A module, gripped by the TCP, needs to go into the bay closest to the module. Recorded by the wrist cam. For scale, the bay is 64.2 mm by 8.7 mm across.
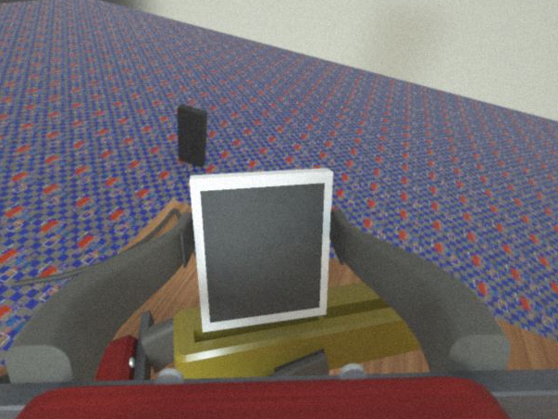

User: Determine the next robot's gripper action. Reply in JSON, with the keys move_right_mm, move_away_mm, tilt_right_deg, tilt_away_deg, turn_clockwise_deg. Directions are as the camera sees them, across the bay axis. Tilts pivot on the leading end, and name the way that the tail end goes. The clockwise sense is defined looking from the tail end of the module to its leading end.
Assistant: {"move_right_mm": -3.5, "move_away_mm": -1.8, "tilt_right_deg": 2, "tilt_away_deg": -1, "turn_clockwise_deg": -5}
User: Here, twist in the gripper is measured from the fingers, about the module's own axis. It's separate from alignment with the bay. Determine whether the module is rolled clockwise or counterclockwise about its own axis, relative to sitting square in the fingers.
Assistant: counterclockwise
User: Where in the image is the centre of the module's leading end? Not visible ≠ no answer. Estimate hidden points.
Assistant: (265, 318)
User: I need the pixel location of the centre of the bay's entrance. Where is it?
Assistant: (258, 325)
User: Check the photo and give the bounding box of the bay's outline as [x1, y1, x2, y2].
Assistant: [193, 309, 319, 342]
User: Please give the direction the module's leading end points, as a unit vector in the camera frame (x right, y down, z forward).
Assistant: [0.01, 0.95, 0.30]
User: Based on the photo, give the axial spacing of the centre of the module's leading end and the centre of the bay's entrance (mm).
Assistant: 2 mm
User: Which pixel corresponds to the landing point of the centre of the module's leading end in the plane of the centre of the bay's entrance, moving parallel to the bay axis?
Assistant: (265, 322)
